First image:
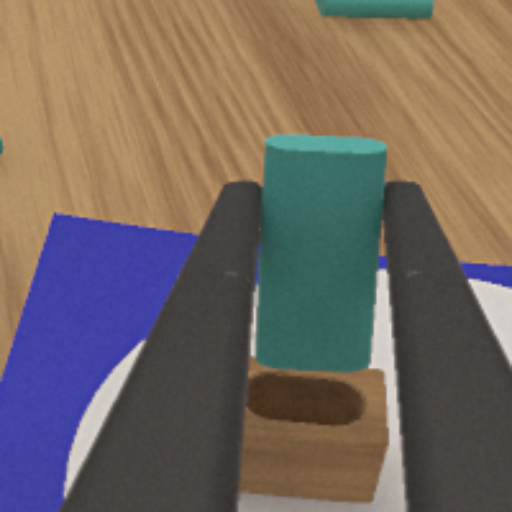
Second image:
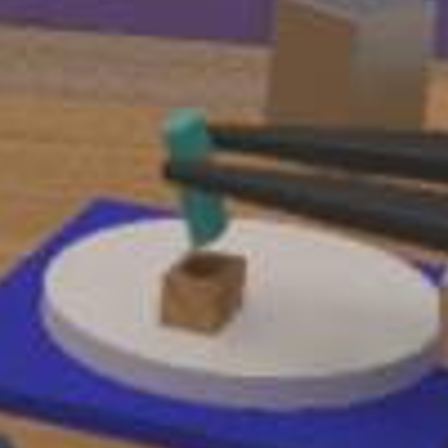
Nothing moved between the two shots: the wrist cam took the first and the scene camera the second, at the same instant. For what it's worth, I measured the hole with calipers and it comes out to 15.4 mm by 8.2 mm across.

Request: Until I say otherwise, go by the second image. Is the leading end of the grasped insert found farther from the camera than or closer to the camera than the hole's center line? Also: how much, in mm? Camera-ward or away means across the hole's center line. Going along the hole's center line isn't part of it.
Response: 0 mm

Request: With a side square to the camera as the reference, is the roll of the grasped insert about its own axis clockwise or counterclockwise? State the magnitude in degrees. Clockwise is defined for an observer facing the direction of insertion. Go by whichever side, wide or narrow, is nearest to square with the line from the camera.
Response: Unclear from this view: probably between 51° clockwise and 16° clockwise. A closer look or another angle would help.
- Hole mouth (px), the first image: x=303, y=397
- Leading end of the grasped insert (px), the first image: x=312, y=358
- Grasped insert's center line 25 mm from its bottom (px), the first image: x=324, y=166
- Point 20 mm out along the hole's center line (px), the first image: x=326, y=282
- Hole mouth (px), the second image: x=205, y=266
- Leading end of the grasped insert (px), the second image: x=210, y=234
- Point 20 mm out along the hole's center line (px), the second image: x=213, y=183
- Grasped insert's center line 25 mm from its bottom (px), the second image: x=184, y=132
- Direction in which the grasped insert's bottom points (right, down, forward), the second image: [0.23, 0.96, 0.13]
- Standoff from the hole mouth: 8 mm
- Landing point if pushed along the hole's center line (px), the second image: x=207, y=266
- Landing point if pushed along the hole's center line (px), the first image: x=304, y=400

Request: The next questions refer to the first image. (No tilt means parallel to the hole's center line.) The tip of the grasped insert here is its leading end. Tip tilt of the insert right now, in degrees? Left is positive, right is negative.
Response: -7°

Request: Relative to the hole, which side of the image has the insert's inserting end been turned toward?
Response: Right
